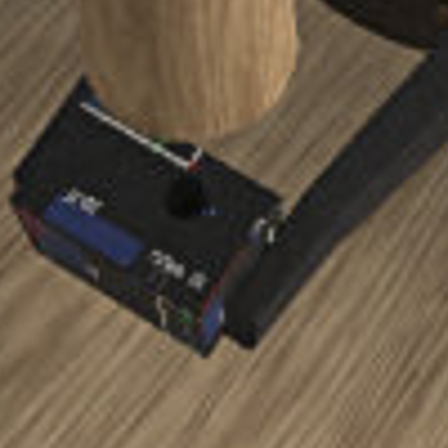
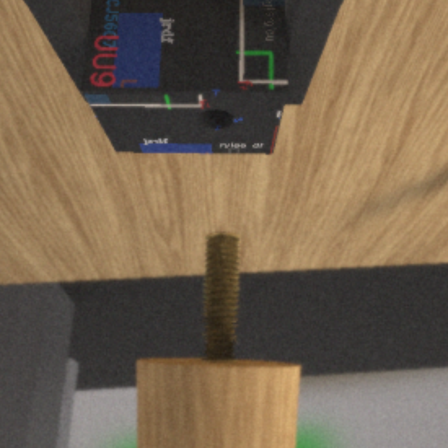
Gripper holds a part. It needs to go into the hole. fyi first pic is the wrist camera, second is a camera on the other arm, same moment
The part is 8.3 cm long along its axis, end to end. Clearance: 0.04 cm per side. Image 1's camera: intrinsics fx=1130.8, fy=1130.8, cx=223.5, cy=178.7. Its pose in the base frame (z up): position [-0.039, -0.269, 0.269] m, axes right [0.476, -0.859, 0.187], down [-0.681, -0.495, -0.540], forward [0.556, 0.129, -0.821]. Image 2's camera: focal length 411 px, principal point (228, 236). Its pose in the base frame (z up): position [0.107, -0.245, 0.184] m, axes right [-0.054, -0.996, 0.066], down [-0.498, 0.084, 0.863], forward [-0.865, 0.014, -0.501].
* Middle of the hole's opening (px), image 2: (216, 119)
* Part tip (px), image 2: (223, 236)
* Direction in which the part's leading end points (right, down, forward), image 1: [0.04, 0.39, 0.92]
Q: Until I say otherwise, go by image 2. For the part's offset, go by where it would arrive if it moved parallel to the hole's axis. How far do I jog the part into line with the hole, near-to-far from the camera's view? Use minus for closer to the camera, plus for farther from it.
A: +3 mm
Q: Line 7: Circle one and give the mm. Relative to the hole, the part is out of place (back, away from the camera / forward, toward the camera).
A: Forward, toward the camera, 3 mm
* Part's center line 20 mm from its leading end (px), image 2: (218, 361)
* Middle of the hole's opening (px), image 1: (186, 197)
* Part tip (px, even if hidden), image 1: (200, 120)
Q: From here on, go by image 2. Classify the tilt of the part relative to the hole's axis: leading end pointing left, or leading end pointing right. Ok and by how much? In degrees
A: 1 deg right
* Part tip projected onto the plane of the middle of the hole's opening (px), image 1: (205, 189)
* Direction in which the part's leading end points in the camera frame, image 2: [0.03, -0.97, 0.25]
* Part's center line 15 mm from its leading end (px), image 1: (192, 65)
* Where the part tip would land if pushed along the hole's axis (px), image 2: (225, 111)
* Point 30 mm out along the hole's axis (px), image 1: (174, 108)
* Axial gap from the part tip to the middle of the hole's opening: 23 mm
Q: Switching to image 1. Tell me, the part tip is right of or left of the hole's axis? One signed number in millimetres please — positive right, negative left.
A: 3
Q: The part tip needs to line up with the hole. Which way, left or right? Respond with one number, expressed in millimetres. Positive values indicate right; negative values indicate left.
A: -3
